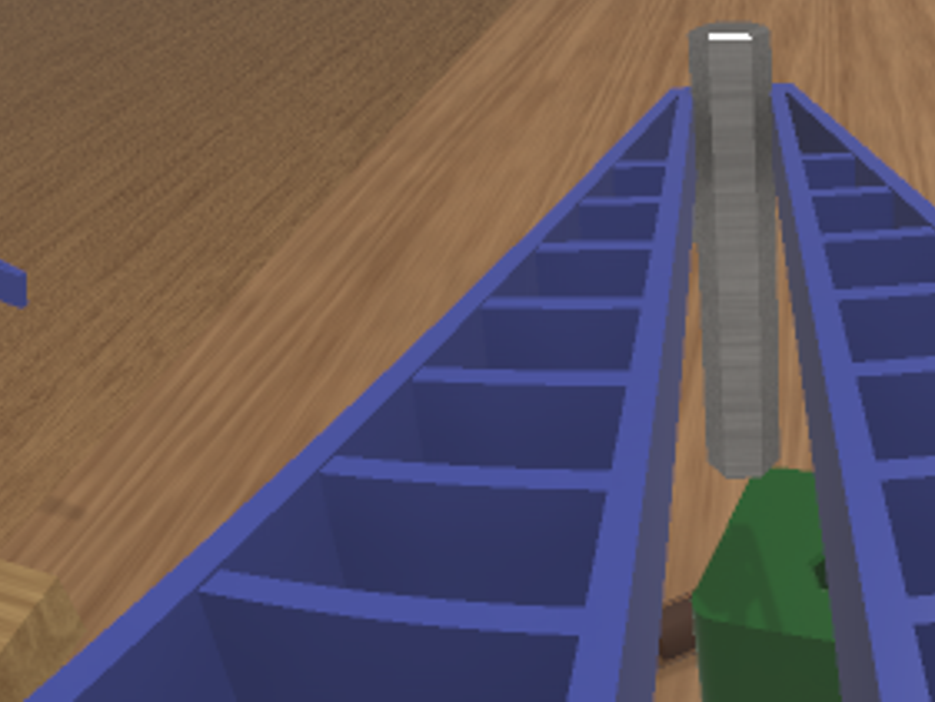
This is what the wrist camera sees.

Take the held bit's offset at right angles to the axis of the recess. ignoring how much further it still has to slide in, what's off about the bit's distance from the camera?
it's too close

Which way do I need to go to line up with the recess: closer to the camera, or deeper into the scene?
Deeper into the scene.

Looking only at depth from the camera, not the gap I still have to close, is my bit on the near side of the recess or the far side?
It's on the near side.

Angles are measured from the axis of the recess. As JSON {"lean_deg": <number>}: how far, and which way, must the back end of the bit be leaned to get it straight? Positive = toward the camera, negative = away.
{"lean_deg": 7}

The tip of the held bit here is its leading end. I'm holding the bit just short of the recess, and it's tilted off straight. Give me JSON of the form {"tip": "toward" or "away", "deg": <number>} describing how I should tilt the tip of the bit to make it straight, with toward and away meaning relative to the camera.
{"tip": "away", "deg": 7}

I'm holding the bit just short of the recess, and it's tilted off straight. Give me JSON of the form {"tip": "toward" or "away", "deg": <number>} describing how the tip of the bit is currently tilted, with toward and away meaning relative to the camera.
{"tip": "toward", "deg": 7}

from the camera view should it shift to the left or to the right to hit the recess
to the right

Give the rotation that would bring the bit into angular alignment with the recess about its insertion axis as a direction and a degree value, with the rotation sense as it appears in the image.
clockwise 18 deg
